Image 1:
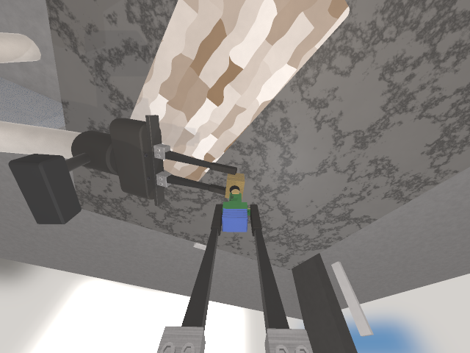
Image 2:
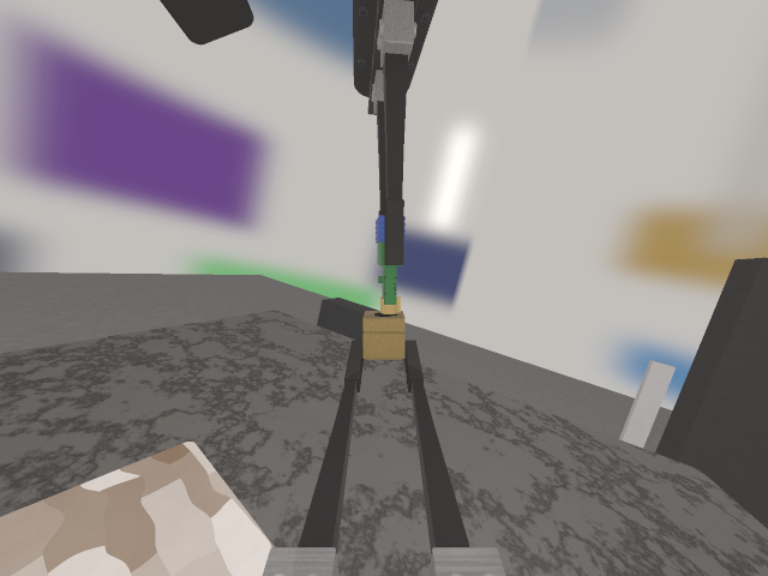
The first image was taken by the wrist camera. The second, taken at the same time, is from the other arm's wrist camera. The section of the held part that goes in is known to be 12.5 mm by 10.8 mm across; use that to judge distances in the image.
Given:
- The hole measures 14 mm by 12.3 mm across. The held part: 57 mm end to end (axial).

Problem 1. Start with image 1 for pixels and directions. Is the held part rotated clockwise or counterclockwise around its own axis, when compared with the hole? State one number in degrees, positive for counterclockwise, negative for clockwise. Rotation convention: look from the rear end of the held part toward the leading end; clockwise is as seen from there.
6.3
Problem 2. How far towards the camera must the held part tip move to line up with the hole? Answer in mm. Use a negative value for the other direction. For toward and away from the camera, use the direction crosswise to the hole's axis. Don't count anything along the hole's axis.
3.3
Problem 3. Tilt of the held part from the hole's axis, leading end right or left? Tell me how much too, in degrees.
0.0 deg
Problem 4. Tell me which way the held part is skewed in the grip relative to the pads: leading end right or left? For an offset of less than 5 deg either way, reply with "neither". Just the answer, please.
neither
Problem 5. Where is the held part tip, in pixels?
(235, 192)
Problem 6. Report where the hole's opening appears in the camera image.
(234, 190)
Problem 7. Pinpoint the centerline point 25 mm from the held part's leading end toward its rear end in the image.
(235, 204)
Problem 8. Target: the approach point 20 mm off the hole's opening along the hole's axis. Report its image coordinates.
(234, 199)
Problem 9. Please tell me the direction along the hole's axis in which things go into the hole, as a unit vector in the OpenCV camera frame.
[0.02, -0.41, 0.91]
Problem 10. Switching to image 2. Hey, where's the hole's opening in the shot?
(383, 314)
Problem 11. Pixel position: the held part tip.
(389, 312)
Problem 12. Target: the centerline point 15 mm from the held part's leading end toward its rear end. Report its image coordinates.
(389, 288)
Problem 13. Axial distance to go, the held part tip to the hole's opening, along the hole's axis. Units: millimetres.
0.9 mm
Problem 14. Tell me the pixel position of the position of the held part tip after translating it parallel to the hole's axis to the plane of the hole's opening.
(389, 313)
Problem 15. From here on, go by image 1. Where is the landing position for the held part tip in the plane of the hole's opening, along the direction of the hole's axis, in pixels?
(235, 192)
